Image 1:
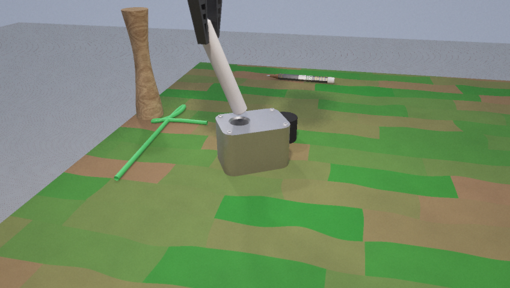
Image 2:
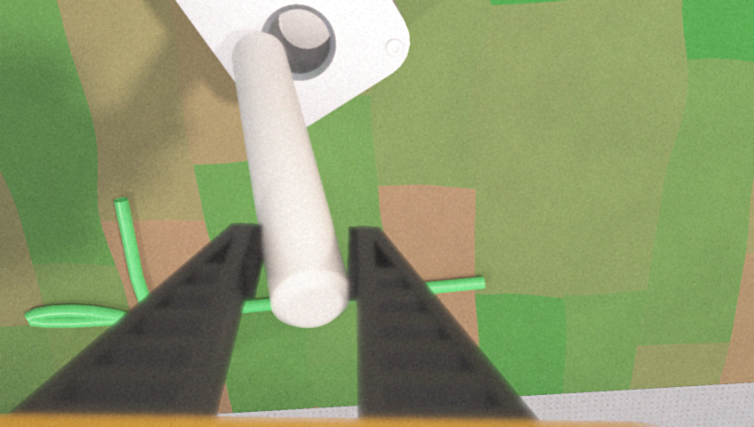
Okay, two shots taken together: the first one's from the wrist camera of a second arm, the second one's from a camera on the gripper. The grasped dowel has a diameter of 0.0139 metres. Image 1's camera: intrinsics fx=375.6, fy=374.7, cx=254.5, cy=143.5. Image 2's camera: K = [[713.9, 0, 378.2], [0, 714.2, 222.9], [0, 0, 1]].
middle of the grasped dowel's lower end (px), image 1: (240, 111)
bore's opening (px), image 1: (239, 121)
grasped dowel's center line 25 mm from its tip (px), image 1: (230, 89)
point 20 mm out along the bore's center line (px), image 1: (239, 100)
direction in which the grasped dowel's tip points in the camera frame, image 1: [0.33, 0.77, 0.54]
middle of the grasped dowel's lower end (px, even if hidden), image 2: (258, 53)
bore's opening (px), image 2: (298, 43)
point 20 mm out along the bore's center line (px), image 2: (292, 58)
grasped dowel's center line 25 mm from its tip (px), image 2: (269, 104)
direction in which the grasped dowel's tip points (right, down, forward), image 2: [-0.23, -0.65, 0.72]
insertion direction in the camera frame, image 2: [-0.04, -0.42, 0.91]
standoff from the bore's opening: 4.6 mm
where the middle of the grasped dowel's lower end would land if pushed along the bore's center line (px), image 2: (260, 50)
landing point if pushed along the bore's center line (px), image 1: (240, 116)
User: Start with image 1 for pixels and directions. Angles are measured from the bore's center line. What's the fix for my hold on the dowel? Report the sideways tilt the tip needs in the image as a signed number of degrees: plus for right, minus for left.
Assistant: -20°
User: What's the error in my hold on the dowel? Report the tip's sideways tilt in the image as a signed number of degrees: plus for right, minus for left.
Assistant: 20°
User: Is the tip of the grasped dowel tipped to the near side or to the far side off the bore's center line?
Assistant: far side
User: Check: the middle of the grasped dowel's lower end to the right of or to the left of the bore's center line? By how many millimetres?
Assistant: 1.4 mm right
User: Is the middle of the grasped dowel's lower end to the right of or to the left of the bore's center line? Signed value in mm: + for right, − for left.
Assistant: +1.4
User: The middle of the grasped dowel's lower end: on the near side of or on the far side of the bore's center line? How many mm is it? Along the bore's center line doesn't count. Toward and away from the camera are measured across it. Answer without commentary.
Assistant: 10.3 mm to the far side
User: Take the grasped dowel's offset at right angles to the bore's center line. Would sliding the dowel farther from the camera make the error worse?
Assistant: Yes
